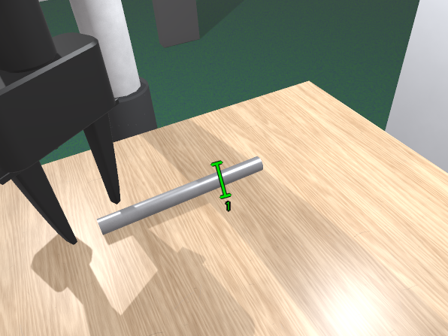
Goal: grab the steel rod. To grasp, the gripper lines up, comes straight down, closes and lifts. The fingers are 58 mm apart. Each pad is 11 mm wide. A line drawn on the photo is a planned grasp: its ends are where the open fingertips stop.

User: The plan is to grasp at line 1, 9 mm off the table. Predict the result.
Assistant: It swings in the fingers, since they grip too far from its center of mass.
